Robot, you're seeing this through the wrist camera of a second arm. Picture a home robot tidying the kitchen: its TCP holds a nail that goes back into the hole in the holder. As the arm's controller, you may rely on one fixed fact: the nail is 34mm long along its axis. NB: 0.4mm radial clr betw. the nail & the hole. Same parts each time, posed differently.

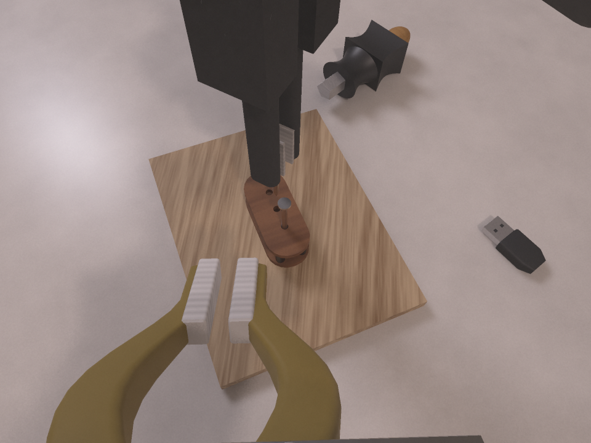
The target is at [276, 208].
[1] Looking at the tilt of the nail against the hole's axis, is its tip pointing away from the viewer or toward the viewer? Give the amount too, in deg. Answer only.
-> 0°
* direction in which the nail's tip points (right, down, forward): [-0.02, 0.49, 0.87]

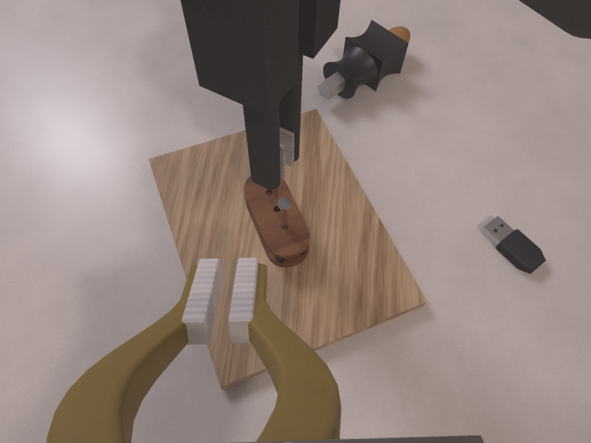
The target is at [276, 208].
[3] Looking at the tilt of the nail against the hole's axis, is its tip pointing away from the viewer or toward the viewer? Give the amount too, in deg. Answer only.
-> 0°
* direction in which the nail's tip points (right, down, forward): [-0.02, 0.49, 0.87]

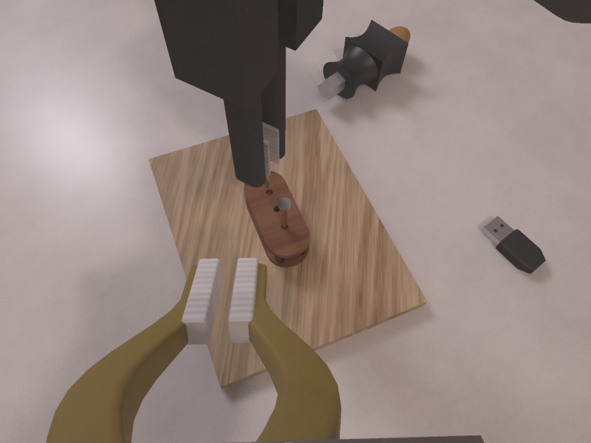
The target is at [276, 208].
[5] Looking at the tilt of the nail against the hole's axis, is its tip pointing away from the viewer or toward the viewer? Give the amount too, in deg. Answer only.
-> 7° away
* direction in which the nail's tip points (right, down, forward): [0.04, 0.38, 0.93]

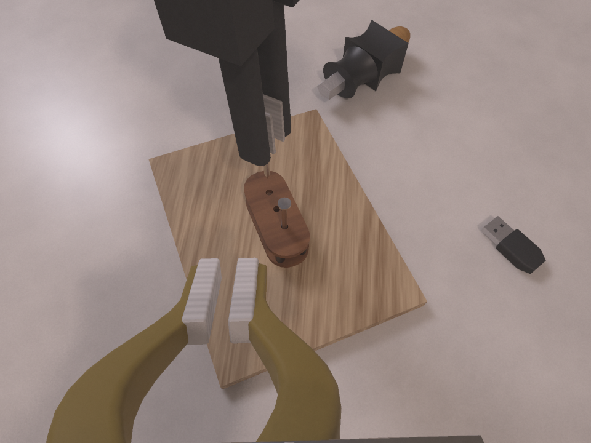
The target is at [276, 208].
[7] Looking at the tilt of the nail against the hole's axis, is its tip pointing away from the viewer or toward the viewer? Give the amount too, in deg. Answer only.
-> 0°
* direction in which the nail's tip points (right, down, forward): [-0.02, 0.49, 0.87]

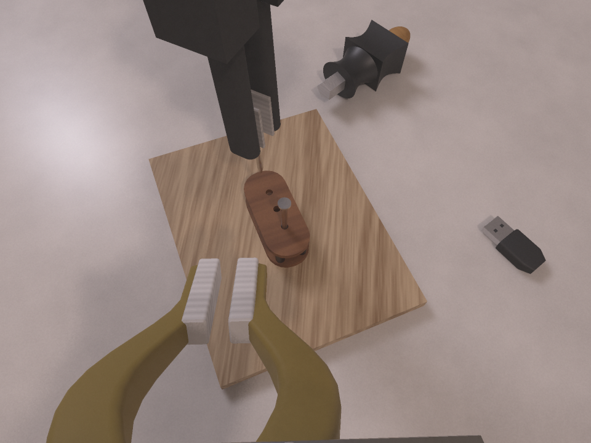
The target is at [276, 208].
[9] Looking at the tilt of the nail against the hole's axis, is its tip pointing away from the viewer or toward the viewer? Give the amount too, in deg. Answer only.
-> 1° toward
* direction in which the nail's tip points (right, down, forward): [0.03, 0.50, 0.86]

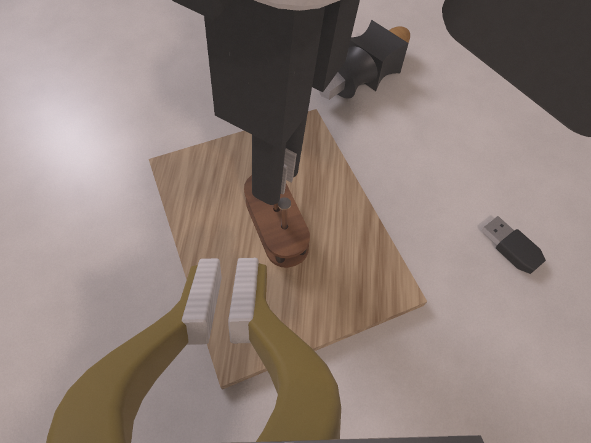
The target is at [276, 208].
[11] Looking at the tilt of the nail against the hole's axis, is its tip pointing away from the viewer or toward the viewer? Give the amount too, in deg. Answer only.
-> 0°
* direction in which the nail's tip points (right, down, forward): [-0.02, 0.49, 0.87]

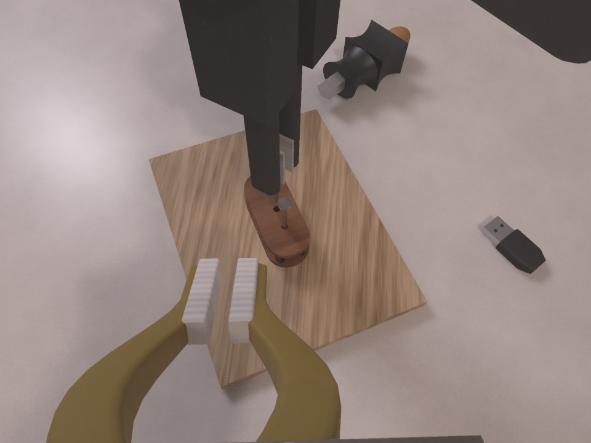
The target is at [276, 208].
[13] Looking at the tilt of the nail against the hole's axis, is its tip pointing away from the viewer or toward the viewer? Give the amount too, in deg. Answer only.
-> 0°
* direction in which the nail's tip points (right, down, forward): [-0.02, 0.49, 0.87]
